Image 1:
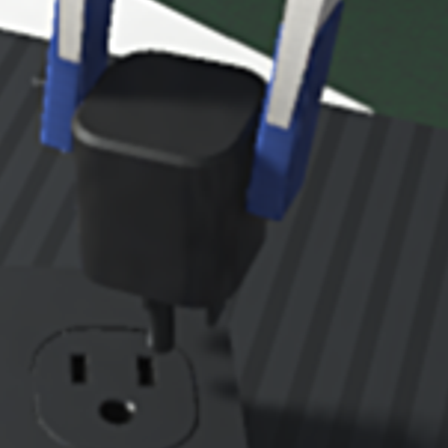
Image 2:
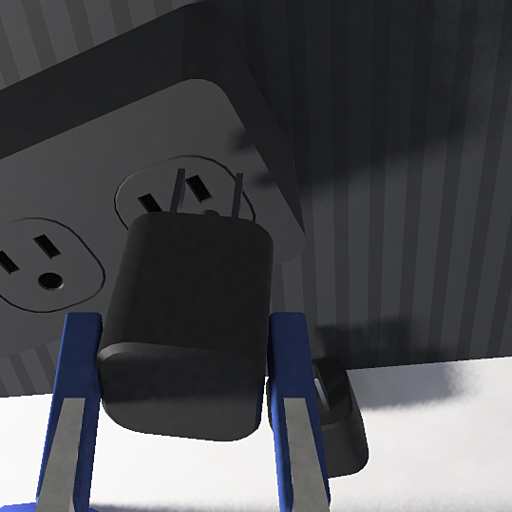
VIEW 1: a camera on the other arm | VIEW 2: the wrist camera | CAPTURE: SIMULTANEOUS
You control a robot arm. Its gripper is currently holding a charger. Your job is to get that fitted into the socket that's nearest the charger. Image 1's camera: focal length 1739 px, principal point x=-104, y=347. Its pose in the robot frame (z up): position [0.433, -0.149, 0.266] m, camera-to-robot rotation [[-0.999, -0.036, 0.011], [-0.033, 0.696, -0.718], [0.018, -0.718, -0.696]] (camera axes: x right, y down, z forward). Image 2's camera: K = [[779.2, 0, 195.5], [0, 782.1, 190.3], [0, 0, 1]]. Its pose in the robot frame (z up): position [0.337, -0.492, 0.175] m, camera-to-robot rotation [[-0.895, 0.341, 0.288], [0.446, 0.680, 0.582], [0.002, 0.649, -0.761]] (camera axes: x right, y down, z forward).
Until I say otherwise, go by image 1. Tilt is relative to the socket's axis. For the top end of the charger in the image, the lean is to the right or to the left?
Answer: left
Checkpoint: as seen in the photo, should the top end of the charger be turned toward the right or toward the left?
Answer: right
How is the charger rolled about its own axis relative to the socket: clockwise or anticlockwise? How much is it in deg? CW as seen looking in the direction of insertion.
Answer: 26 deg clockwise
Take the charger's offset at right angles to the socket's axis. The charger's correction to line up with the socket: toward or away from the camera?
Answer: Toward
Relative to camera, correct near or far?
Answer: Near
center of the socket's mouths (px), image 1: x=114, y=388
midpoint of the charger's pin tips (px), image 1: x=174, y=326
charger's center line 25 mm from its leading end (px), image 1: x=172, y=223
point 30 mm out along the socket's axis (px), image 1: x=132, y=267
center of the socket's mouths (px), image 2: x=185, y=212
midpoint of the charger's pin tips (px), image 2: x=210, y=196
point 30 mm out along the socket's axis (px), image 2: x=184, y=307
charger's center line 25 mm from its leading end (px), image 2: x=197, y=283
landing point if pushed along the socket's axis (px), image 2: x=209, y=173
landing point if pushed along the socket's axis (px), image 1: x=168, y=358
